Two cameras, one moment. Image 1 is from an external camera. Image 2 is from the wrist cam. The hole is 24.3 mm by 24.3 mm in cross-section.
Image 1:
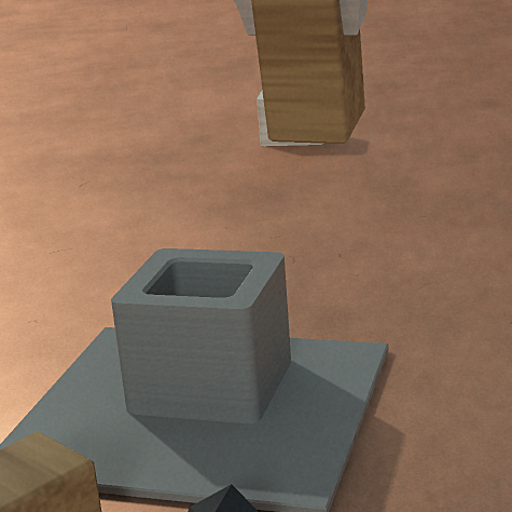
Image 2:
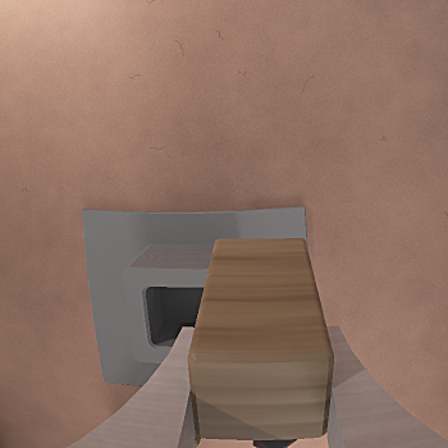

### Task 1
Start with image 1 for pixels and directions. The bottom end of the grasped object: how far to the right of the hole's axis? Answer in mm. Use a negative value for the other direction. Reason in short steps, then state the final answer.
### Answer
Tip at (317, 125), hole at (200, 276)
Gap along the axis ≈ 34.0 mm
Pushed straight in, it lands at (323, 241)
Its miss has a component of 125.2 px to the right
Scale that way ≈ 3.57 px/mm
Offset = 125.2 / 3.57 = 35.1 mm
Final answer: 35.1
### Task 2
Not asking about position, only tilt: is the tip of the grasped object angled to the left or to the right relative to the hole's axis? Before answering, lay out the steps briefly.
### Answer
Tip at (317, 125)
30 mm back along its center line: (307, 19)
If it were straight, that would be at (312, 14)
The difference has a component of 5.8 px to the left
At about 3.84 px/mm, that's 5.8 / 3.84 = 1.5 mm
Its back end leans asin(1.5 / 30) = 3° that way, so its tip points to the right
Final answer: right
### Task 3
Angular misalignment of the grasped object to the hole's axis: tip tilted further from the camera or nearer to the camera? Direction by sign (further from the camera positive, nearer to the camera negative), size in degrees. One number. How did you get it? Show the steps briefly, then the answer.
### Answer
If it were straight, the grasped object would be seen about 75° from end-on
It's seen about 65° from end-on
Its back end leans 75 - 65 = 10° nearer to the camera, so its tip points further from the camera
Final answer: 10
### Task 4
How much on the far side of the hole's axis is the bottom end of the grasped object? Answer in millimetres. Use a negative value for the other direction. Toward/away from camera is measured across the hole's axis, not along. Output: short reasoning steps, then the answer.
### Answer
Image 1: tip at (317, 125), hole at (200, 276)
Image 2: tip at (260, 275), hole at (182, 319)
Let g be the gap along the axis, d the offset away from image 1's camera, and s the offset to the right in image 1
s ≈ 35.1 mm
In image 1 it looks 37.8 mm out along the axis: 0.92 g + 0.38 d - 0.02 s = 37.8
In image 2 it looks -18.1 mm out along the axis: 0.45 g - 0.66 d - 0.59 s = -18.1
Solving: g = 33.9 mm, d = 19.2 mm
Final answer: 19.2
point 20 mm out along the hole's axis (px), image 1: (193, 207)
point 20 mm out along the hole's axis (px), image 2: (171, 344)
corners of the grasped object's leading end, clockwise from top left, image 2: (218, 240), (301, 239), (300, 305), (221, 306)
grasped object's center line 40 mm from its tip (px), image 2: (260, 376)
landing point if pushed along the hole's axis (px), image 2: (261, 242)
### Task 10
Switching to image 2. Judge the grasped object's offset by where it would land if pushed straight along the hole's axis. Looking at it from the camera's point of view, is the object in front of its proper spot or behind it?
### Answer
front
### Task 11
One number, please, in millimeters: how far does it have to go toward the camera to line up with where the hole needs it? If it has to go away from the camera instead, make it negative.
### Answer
-35.7 mm
